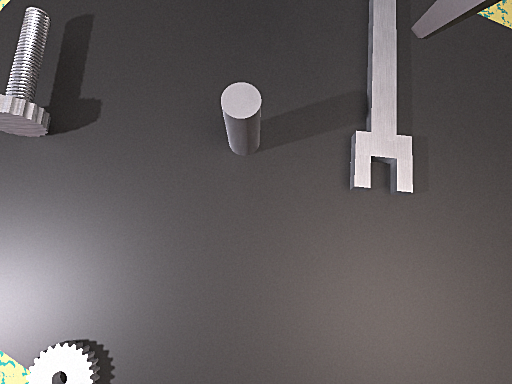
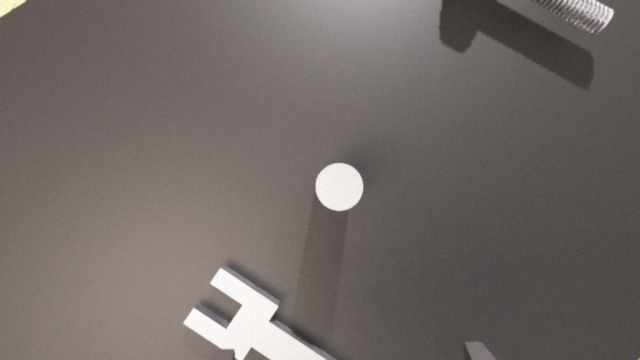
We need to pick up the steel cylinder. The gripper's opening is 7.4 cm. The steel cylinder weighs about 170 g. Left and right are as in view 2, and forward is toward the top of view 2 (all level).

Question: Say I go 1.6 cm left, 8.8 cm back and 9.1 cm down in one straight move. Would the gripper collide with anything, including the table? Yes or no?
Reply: No
